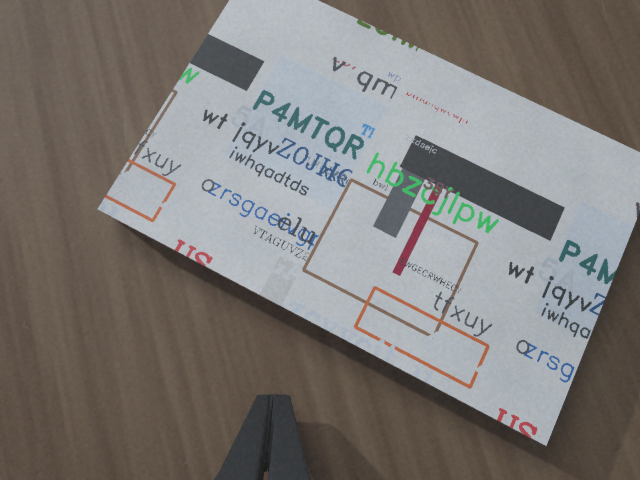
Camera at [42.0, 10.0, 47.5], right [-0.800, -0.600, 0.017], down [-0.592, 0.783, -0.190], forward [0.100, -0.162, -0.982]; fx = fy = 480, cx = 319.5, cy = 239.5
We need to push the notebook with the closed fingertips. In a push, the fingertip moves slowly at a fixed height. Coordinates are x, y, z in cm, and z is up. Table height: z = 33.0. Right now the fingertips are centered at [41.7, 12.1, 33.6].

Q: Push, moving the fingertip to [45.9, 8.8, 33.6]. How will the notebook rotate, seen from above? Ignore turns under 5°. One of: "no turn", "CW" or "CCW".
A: CW
